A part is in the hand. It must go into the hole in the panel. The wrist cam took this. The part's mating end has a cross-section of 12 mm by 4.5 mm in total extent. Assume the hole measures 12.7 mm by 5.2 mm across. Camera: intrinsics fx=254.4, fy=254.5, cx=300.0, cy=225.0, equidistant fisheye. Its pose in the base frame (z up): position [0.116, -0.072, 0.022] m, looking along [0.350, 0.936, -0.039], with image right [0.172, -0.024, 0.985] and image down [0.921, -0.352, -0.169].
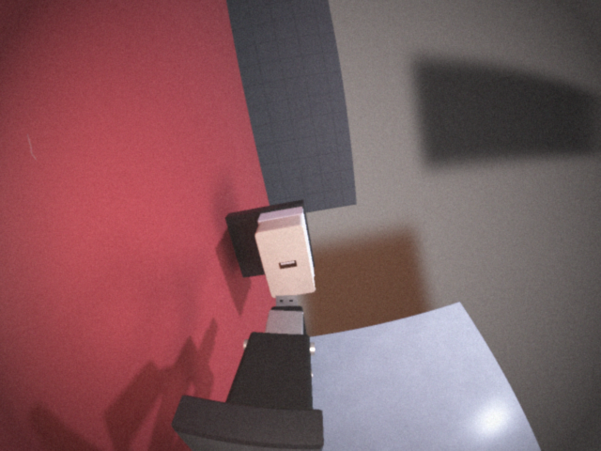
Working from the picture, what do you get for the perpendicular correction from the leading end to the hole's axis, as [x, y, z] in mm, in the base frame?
[-1.1, 0.0, 0.6]
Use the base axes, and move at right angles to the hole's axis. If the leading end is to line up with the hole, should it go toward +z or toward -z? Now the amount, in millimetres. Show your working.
Move to the right ≈ 0.3 mm, along [0.23, 0.00, 0.97]
Move away from the viewer ≈ -1.2 mm, along [0.97, 0.00, -0.23]
z: 0.3 × 0.97 + -1.2 × -0.23 = 0.6 mm
So: +z, 0.6 mm
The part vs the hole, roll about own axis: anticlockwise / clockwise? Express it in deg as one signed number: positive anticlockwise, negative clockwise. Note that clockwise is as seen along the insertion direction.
-11
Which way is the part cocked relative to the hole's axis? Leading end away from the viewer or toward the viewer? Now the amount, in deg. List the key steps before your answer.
If it were straight, the part would be seen about 37° from end-on
It's seen about 36° from end-on
Its rear end leans 37 - 36 = 1° toward the viewer, so its leading end points away from the viewer
So: Away, 1°
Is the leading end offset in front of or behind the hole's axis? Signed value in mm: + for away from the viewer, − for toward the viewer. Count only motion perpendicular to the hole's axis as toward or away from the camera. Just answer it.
1.2
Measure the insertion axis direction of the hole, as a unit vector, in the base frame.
[0.00, 1.00, 0.00]
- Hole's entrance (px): [287, 264]
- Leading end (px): [285, 298]
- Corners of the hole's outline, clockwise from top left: [278, 262], [296, 260], [297, 266], [279, 269]
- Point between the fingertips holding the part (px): [286, 333]
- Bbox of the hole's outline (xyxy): [278, 260, 297, 269]
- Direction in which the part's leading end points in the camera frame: [-0.09, -0.33, 0.94]
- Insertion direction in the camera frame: [-0.02, -0.35, 0.94]
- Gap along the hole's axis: 37.5 mm
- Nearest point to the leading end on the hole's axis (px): [286, 296]
